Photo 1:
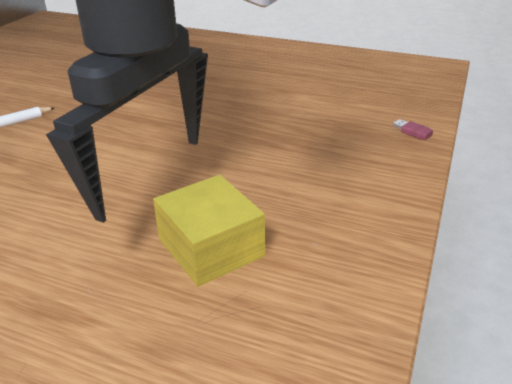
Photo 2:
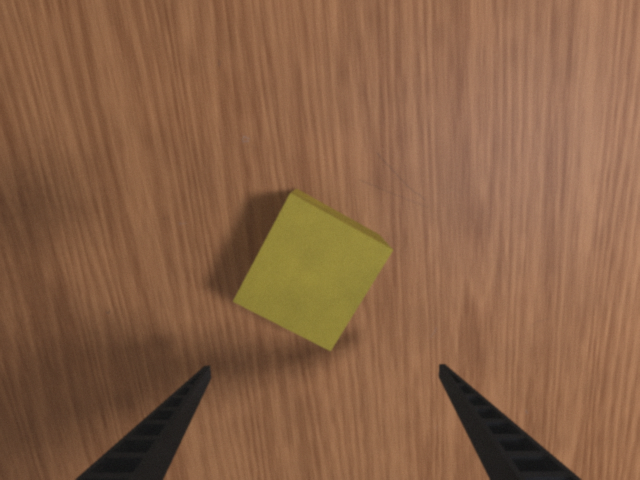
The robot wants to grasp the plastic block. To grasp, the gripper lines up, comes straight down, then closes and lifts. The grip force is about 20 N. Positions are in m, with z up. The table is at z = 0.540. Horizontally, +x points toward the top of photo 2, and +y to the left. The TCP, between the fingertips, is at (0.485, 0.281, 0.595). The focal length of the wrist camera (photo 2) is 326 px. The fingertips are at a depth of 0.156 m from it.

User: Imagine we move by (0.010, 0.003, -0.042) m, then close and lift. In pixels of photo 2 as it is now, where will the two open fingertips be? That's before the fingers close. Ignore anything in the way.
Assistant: (227, 314) and (409, 312)

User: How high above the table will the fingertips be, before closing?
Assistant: 0.013 m

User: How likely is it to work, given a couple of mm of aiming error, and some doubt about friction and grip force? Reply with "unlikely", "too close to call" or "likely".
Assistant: unlikely
